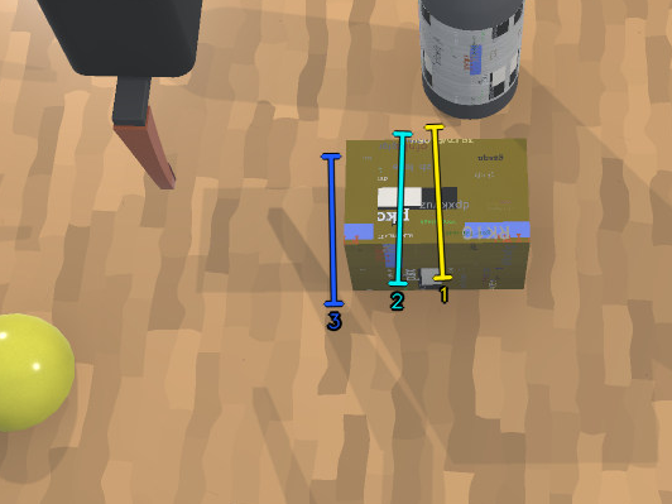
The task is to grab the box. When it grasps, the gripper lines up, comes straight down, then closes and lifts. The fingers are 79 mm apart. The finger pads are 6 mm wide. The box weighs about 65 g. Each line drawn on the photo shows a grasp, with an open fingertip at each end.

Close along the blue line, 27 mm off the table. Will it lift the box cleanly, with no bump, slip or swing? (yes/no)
no
